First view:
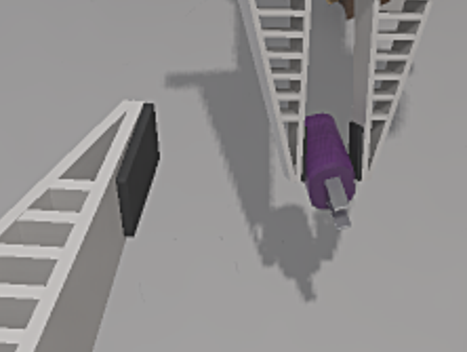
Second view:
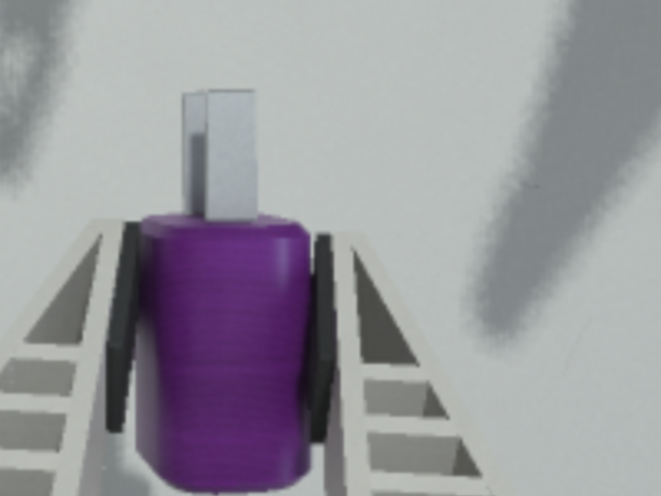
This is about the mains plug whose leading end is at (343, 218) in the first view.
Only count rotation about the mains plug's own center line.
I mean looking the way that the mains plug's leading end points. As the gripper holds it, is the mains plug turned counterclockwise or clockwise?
Clockwise

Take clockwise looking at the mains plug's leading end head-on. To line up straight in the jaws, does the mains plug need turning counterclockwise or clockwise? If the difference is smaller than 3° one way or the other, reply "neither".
Clockwise
